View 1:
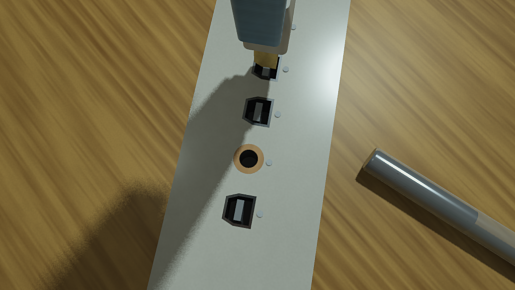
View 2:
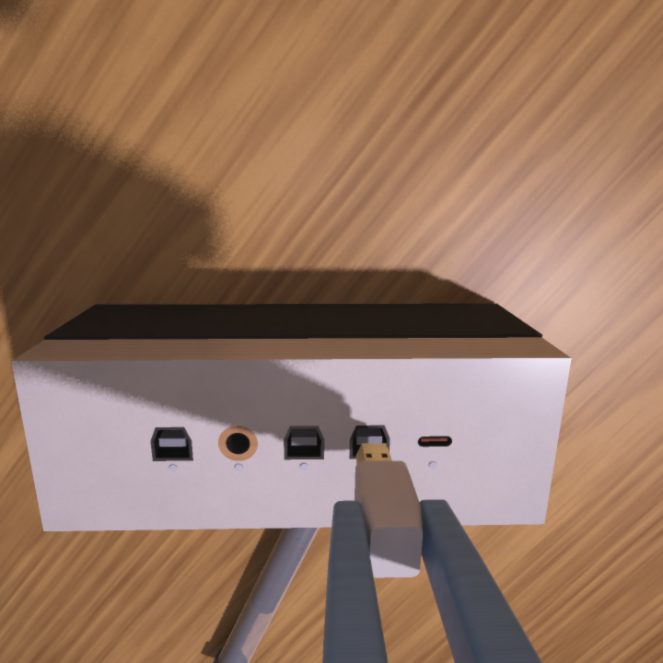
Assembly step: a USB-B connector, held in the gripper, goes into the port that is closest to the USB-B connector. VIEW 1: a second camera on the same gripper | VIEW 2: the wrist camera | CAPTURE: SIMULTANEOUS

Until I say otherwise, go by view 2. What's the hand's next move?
It's lined up and straight, so guide it straight in.
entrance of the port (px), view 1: (266, 66)
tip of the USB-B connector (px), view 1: (266, 56)
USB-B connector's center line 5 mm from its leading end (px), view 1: (267, 48)
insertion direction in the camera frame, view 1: [0.00, 0.25, 0.97]
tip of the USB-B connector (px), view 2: (373, 456)
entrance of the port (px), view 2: (369, 442)
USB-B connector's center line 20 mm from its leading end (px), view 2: (385, 508)
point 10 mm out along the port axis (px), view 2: (374, 463)
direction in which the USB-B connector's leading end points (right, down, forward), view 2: [-0.03, -0.31, 0.95]
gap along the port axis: 0.71 cm
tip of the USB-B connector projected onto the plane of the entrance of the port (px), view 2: (369, 441)
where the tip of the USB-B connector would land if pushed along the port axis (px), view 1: (266, 66)
